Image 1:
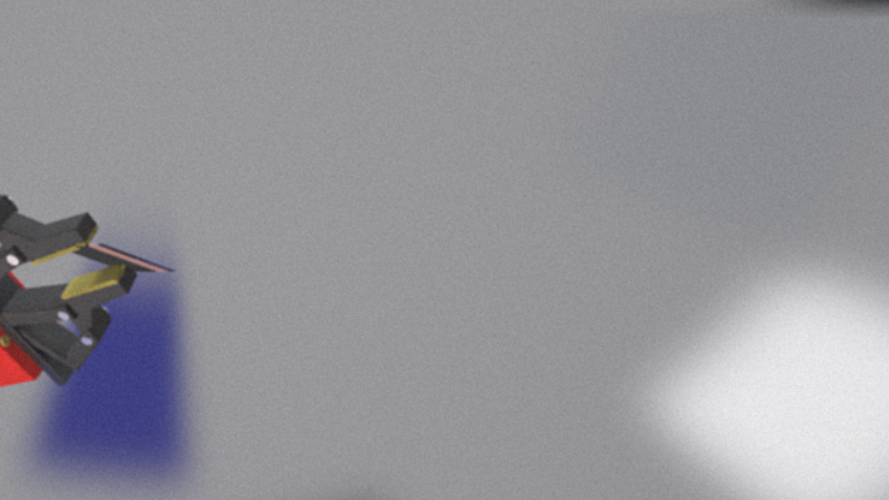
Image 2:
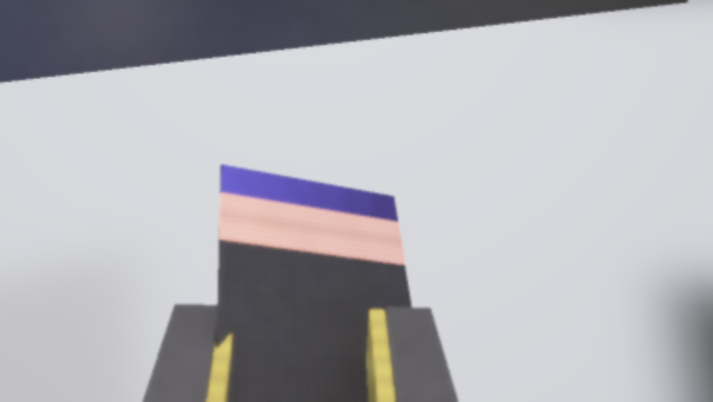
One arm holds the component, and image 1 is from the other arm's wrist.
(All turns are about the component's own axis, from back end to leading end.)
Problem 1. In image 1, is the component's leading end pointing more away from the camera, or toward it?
toward
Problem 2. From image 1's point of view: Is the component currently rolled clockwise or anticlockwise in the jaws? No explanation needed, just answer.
anticlockwise
